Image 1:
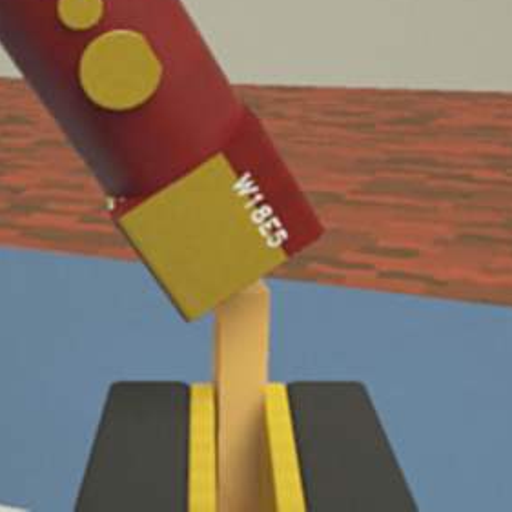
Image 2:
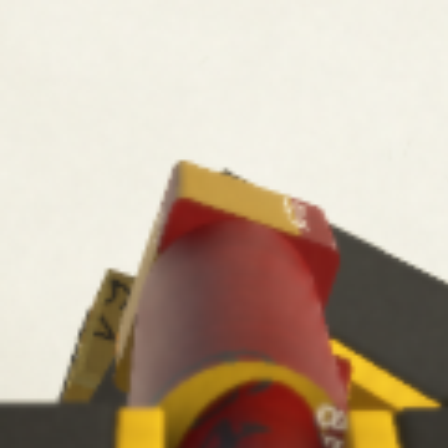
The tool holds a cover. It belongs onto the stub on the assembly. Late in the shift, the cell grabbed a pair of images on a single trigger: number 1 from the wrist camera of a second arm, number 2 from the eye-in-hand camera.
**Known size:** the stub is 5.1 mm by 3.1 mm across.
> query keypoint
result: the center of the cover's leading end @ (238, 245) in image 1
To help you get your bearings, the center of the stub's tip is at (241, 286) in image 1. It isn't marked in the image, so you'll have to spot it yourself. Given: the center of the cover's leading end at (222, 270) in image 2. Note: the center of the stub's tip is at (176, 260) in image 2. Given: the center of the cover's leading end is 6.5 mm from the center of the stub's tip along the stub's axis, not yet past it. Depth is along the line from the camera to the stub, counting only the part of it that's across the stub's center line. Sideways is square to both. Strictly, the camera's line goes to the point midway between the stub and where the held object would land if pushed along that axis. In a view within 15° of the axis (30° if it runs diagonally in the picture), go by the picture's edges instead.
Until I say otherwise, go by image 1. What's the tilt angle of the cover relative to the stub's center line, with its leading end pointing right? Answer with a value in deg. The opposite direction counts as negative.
29

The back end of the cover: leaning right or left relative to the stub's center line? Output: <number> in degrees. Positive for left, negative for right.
29

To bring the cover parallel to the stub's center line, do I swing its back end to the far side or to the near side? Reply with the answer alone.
far side

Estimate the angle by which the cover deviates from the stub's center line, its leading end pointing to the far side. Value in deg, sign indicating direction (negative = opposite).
11

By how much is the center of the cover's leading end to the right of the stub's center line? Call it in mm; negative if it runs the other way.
0

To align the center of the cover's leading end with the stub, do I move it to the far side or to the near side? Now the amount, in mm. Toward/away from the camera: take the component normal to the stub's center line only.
4 mm to the far side

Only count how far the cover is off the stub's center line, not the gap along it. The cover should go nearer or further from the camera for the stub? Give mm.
Further, 4 mm.

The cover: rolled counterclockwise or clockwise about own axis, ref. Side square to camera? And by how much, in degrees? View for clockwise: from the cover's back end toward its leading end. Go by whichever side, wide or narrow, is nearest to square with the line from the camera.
2° clockwise

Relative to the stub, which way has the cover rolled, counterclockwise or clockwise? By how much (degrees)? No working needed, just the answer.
0°
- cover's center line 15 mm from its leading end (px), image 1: (159, 124)
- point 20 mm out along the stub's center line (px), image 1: (245, 99)
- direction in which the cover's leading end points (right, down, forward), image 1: [0.48, 0.80, 0.35]
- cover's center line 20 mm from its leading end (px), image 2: (230, 351)
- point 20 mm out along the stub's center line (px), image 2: (213, 192)
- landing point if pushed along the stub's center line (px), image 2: (210, 290)
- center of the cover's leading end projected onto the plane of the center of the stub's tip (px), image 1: (236, 306)

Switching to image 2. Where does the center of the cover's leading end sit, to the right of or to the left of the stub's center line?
right
